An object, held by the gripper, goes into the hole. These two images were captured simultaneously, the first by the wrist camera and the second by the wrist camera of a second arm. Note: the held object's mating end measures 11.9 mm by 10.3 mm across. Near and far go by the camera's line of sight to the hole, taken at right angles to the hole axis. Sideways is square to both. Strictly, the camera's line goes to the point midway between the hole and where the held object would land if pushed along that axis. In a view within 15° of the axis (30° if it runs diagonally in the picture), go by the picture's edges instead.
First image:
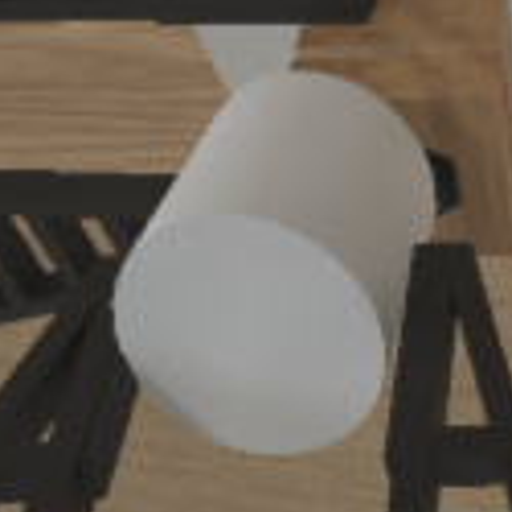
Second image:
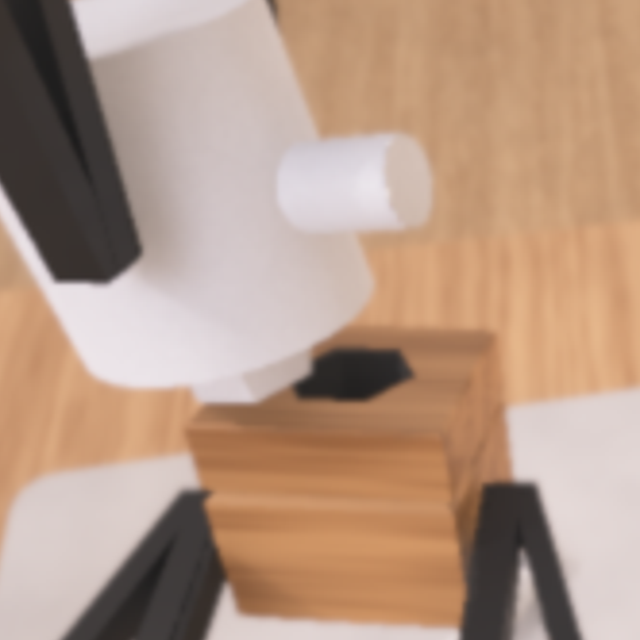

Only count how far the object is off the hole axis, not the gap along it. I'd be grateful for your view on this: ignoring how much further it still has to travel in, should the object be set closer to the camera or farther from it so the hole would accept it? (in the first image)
farther

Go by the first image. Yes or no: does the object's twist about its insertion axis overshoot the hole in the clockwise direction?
Yes

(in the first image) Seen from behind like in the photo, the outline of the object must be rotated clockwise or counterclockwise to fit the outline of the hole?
counterclockwise

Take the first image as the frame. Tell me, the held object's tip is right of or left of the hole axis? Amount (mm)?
left, 8.1 mm

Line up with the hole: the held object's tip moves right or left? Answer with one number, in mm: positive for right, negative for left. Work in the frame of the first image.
+8.1

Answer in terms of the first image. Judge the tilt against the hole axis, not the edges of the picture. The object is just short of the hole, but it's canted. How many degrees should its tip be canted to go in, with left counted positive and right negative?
+7°

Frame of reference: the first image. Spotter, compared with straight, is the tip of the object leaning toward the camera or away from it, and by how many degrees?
Away from the camera, 8°

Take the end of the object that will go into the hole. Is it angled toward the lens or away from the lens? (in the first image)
Away from the lens
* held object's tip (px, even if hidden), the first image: [334, 160]
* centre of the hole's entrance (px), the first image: [407, 183]
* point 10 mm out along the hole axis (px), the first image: [398, 246]
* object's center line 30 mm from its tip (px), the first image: [254, 334]
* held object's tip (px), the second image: [257, 374]
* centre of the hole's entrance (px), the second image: [350, 373]
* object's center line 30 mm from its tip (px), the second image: [99, 40]
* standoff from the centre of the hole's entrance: 3.0 mm
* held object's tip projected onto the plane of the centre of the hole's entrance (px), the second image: [264, 402]
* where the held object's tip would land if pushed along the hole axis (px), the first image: [338, 142]
